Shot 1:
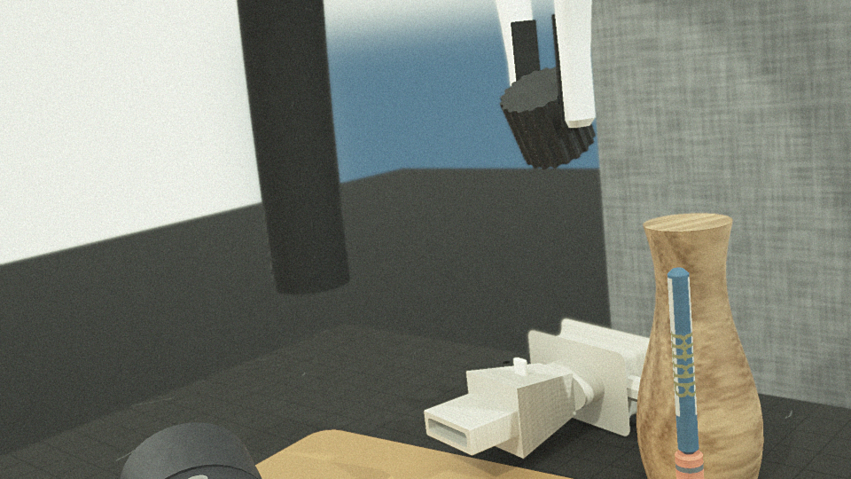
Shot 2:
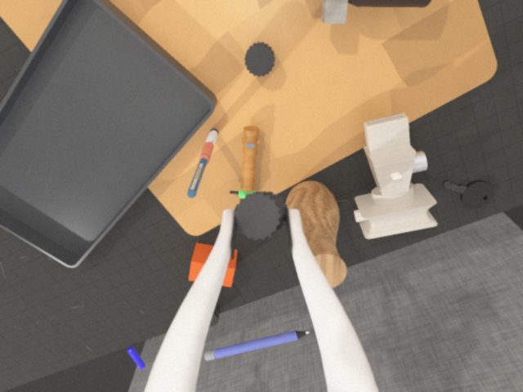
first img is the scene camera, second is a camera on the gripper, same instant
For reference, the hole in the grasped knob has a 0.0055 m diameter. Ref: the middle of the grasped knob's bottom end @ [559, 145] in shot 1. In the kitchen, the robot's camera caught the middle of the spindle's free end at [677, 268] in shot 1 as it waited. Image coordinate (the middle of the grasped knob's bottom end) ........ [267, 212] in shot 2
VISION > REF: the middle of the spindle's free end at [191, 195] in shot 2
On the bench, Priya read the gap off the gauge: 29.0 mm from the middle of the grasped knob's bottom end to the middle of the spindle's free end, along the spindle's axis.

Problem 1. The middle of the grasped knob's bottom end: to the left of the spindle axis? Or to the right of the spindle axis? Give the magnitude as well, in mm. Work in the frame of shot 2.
right, 40 mm
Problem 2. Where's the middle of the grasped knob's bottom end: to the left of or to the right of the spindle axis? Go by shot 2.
right
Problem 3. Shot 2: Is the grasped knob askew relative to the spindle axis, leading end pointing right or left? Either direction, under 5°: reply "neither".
right
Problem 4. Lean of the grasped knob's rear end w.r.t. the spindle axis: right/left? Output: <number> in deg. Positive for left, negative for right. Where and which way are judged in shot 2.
19
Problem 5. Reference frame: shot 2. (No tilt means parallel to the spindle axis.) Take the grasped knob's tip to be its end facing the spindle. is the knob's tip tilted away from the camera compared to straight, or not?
yes
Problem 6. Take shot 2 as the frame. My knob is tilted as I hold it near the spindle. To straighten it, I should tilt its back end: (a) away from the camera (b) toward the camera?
a
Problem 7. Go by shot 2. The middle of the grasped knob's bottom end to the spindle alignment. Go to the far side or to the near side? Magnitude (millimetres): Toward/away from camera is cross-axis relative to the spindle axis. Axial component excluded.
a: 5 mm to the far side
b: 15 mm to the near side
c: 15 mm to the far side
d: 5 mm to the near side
c
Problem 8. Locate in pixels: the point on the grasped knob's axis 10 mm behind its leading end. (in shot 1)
[547, 116]
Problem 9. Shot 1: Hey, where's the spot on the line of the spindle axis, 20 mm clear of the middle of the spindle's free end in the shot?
[673, 188]
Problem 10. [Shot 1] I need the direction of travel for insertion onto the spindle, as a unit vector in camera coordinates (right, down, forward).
[0.11, 0.97, 0.20]
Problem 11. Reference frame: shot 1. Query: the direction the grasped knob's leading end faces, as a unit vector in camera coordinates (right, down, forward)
[0.41, 0.73, 0.54]
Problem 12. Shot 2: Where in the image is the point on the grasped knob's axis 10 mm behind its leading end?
[261, 214]
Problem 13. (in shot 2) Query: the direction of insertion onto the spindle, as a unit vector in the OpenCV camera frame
[0.01, -0.48, 0.88]
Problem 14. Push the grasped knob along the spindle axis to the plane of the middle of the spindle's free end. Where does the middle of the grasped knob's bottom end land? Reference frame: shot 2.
[267, 185]
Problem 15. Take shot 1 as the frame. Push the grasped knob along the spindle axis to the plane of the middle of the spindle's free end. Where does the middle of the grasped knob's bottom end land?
[567, 247]
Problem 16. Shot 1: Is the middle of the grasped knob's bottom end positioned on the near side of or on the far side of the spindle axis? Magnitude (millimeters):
far side, 32 mm
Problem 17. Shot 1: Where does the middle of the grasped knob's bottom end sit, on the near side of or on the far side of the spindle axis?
far side
